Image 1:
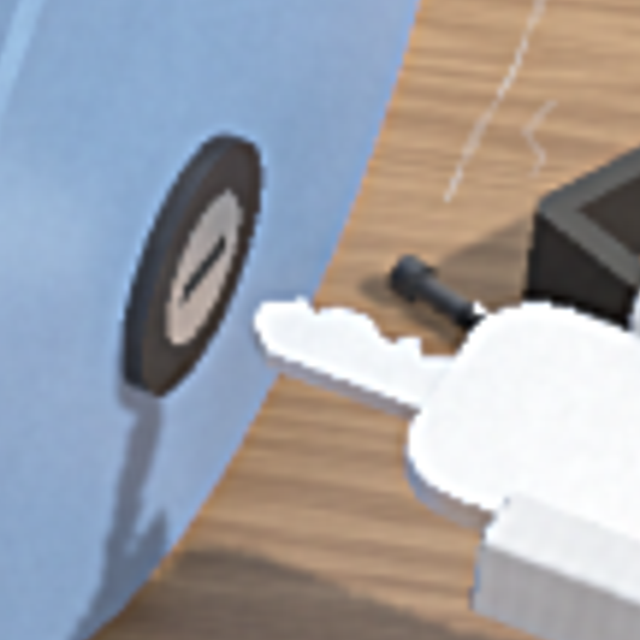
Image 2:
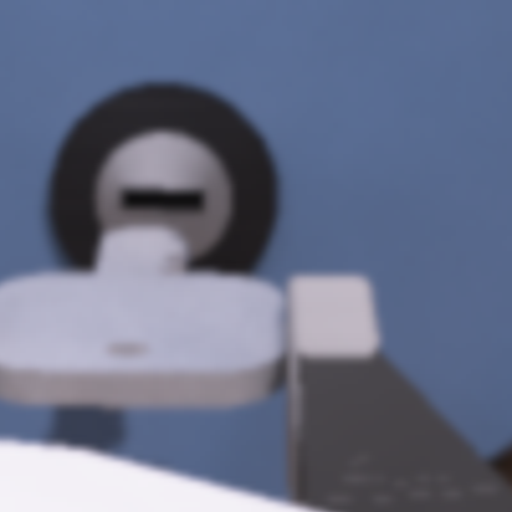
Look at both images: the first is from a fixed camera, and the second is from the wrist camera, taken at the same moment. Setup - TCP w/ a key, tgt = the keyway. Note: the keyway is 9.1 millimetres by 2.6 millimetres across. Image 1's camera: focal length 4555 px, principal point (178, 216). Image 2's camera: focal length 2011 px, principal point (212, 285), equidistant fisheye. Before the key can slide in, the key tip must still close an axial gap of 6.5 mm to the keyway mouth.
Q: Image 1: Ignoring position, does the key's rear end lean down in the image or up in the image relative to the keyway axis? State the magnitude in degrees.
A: 0°
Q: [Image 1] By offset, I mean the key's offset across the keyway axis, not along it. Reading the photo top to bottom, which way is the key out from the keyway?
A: Toward the bottom
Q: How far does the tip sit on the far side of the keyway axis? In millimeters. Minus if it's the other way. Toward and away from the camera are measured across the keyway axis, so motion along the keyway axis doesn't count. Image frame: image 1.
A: +0.6
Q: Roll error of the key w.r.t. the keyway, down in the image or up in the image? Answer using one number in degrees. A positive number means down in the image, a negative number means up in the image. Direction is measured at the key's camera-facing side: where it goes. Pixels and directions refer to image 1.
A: 0
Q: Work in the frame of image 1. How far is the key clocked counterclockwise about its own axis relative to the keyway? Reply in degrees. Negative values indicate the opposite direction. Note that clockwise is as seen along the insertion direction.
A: 0
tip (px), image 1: (258, 320)
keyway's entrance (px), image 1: (203, 268)
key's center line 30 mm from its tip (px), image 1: (561, 432)
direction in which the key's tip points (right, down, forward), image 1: [-0.90, -0.33, 0.29]
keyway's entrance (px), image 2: (163, 199)
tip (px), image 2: (147, 236)
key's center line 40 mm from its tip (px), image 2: (127, 365)
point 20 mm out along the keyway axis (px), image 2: (154, 252)
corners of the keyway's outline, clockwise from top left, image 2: (121, 187), (205, 188), (205, 211), (121, 210)
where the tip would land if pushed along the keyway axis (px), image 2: (150, 219)
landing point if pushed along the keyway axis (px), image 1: (195, 296)
